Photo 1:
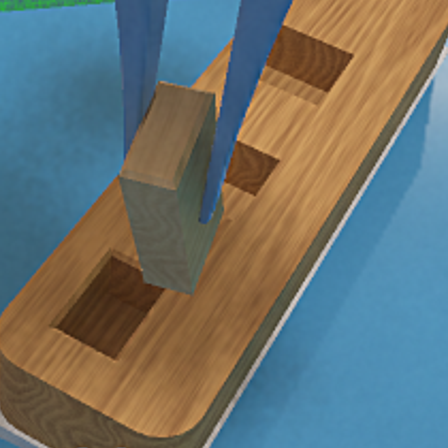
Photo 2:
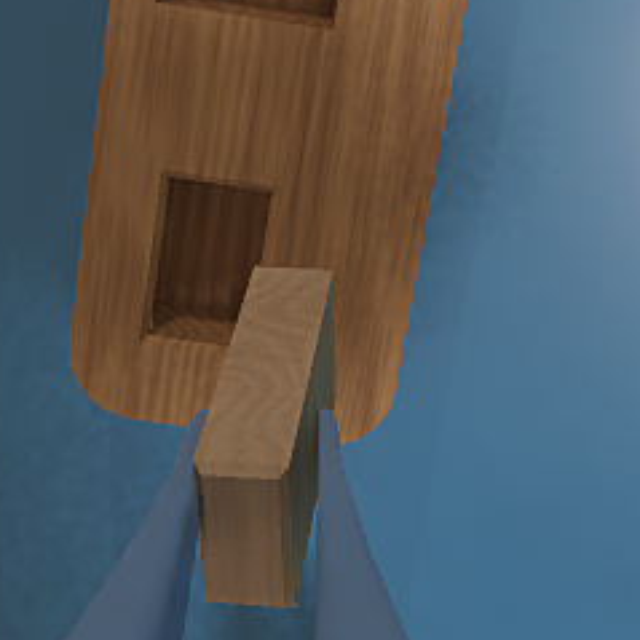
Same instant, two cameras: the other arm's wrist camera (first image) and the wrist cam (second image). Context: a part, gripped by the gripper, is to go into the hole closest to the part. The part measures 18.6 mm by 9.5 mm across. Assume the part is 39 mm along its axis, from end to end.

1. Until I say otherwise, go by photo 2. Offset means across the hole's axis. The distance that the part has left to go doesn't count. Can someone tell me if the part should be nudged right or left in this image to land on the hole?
It should be nudged left.

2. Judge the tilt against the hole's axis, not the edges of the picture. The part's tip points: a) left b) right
b

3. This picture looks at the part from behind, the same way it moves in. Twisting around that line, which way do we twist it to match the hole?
Clockwise.

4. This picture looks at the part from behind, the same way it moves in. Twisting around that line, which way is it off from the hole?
Counterclockwise.

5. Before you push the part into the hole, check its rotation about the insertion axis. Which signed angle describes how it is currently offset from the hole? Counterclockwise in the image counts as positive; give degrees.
+9°

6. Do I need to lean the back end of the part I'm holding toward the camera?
Yes.
